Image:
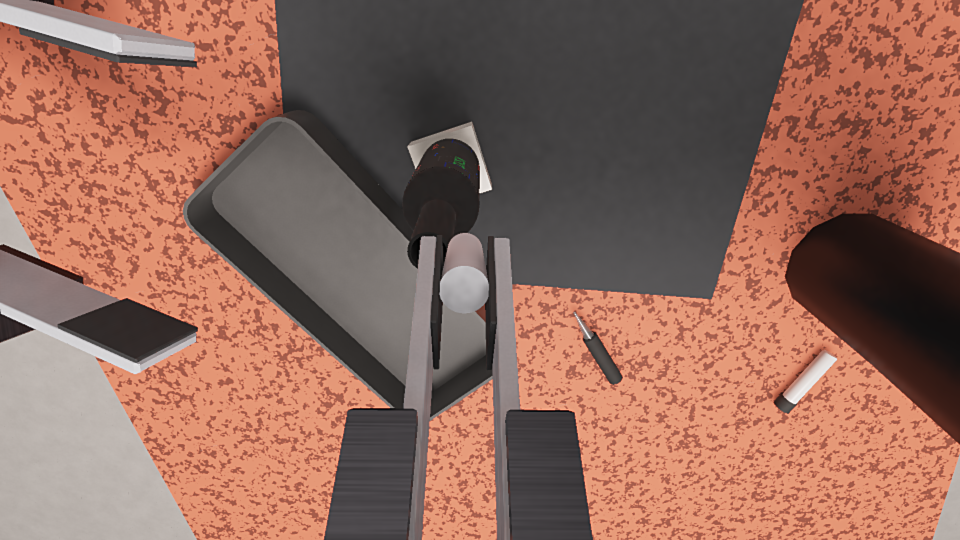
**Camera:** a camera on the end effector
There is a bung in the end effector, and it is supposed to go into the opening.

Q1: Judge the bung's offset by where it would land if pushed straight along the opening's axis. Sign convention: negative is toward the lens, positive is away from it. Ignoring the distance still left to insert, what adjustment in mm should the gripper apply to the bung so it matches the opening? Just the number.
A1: 7.0

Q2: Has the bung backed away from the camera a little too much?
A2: No

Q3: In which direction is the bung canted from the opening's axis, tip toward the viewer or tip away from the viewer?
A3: away

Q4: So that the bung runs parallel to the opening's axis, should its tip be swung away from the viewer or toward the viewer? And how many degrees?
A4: 7° toward

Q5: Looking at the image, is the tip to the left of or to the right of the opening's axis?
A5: right

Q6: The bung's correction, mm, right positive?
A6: -12.9 mm
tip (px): (465, 249)
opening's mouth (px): (428, 252)
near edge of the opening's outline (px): (431, 235)
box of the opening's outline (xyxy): [410, 235, 447, 269]
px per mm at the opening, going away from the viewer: 2.4
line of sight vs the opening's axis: 23°
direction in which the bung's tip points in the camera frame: [-0.02, -0.30, 0.95]
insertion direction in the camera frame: [0.00, -0.41, 0.91]
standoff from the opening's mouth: 8.5 mm
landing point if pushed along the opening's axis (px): (465, 241)
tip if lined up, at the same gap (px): (426, 261)
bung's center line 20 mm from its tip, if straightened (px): (463, 273)
